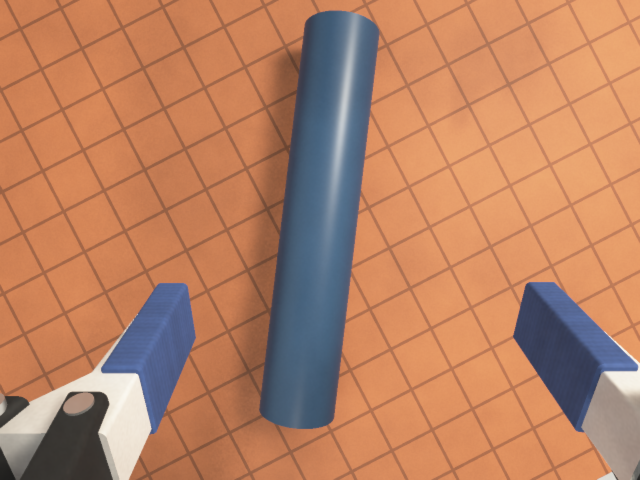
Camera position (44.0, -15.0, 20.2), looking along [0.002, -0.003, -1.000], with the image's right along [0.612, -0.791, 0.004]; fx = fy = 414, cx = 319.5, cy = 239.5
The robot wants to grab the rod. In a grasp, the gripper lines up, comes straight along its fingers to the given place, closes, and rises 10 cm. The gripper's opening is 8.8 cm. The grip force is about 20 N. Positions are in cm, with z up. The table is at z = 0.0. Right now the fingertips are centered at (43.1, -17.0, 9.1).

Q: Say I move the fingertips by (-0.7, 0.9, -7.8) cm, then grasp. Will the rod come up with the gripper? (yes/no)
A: yes

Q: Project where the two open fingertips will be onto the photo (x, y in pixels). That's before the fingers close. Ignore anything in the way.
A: (220, 281) and (411, 281)

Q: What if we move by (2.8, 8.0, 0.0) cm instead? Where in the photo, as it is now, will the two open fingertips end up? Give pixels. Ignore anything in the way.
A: (22, 48) and (349, 48)

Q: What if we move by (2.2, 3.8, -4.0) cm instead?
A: (180, 183) and (420, 182)
